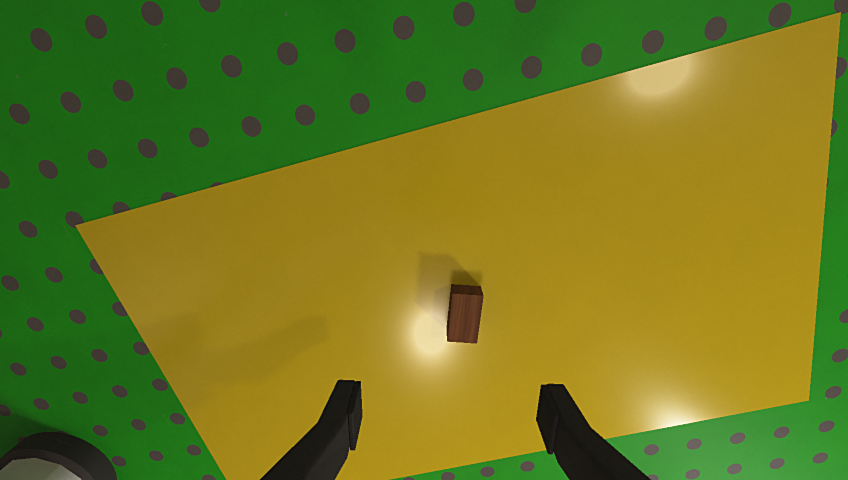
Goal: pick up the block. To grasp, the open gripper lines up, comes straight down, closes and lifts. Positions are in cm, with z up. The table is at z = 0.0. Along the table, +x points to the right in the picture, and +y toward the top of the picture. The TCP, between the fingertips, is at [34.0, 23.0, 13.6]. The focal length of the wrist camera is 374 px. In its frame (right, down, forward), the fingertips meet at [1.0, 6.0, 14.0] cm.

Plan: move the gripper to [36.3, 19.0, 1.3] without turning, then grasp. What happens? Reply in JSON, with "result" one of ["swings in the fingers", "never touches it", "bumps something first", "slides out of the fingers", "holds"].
{"result": "holds"}

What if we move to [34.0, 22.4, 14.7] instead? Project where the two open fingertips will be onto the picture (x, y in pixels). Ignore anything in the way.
[357, 434] and [544, 438]

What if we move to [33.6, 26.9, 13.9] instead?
[341, 311] and [539, 315]

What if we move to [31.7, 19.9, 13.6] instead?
[308, 460] and [472, 463]

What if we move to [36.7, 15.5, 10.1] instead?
[431, 464] and [556, 467]
